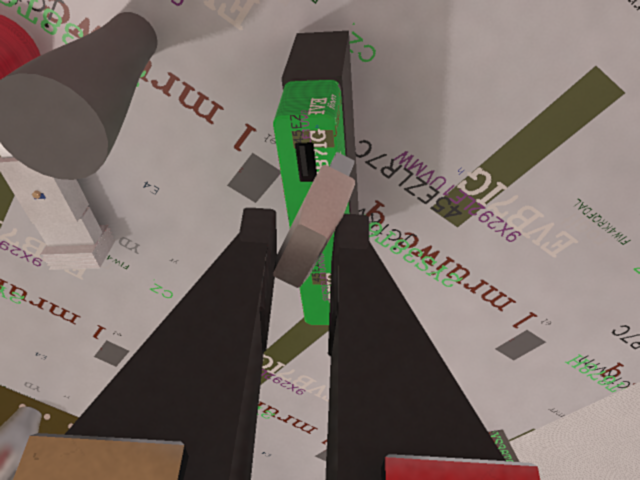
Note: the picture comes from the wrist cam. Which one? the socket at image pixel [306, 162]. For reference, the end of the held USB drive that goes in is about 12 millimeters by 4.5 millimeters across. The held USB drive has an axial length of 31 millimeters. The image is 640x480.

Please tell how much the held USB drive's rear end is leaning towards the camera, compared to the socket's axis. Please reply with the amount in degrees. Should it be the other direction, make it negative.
5
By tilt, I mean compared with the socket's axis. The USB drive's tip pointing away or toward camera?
away
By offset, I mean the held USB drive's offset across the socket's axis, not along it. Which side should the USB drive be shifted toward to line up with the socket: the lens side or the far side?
the far side
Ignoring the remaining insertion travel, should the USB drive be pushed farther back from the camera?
Yes.
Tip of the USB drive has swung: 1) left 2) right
2
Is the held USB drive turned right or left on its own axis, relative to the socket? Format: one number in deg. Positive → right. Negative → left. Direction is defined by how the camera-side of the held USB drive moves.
27
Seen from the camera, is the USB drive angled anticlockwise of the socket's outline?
No
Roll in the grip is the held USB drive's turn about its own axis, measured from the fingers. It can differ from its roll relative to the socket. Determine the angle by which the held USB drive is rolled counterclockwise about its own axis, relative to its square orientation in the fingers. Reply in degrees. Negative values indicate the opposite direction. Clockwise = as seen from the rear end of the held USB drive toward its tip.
-20
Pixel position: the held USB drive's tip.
(335, 177)
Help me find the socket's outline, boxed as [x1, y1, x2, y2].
[294, 142, 318, 182]
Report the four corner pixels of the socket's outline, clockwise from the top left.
(294, 142), (313, 142), (318, 181), (299, 182)
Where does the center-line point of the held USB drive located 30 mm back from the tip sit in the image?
(300, 254)
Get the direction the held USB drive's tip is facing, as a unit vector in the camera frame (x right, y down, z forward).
[0.23, -0.55, 0.80]
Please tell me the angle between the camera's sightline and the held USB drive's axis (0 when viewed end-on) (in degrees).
30°
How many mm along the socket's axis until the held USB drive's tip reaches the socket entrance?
24 mm
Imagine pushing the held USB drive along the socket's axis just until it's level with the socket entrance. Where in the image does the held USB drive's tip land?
(342, 124)
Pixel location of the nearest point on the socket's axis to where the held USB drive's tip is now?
(295, 217)
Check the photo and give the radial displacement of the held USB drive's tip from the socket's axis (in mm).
15 mm
